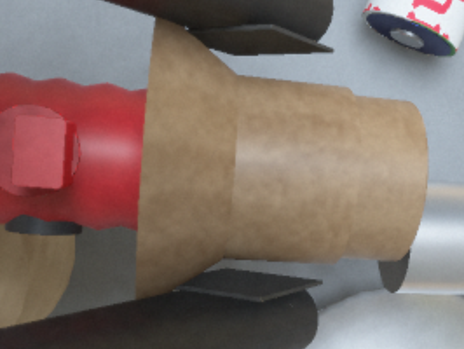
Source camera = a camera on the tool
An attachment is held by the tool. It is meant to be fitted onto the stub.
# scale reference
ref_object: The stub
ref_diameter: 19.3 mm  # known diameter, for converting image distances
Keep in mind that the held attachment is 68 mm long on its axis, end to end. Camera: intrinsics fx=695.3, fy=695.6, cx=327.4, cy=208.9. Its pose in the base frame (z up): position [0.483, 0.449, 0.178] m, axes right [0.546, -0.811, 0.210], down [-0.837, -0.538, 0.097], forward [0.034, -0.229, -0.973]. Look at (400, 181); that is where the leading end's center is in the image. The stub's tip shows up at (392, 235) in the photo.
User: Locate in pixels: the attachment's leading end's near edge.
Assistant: (428, 179)
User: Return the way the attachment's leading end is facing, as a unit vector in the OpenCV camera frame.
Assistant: [0.97, 0.07, 0.22]
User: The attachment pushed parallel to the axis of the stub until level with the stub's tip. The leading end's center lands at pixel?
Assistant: (403, 181)
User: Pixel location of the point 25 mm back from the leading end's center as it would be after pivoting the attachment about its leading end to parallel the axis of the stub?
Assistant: (244, 174)
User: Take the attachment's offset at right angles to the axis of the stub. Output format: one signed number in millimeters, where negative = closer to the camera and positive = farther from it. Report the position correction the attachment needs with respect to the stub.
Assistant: 5
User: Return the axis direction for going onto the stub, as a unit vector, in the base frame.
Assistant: [0.51, -0.86, 0.00]
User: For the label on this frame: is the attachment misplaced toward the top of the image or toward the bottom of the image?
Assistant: Top
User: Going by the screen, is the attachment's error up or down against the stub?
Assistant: The error is up on the screen.
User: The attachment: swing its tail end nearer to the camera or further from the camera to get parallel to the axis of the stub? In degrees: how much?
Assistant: 0°
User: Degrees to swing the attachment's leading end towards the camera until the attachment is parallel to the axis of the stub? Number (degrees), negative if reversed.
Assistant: 0
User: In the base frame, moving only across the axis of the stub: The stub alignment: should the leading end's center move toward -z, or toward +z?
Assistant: -z
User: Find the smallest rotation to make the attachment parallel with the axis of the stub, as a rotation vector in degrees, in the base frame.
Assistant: [0, 0, 2]
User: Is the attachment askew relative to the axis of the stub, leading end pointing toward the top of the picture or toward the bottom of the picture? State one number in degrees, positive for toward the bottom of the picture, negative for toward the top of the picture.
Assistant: +2
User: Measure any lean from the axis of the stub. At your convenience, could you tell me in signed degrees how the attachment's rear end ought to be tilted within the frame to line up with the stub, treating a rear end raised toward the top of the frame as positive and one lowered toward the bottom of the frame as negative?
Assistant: -2°
